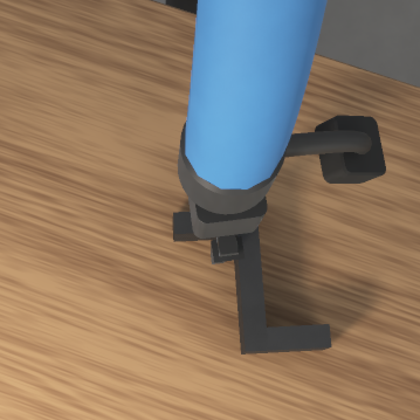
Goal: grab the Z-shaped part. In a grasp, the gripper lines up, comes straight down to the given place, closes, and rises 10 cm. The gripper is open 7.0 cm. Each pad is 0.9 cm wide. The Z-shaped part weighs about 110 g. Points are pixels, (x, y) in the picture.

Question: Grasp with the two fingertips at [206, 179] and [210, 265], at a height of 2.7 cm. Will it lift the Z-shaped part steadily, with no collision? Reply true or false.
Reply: true
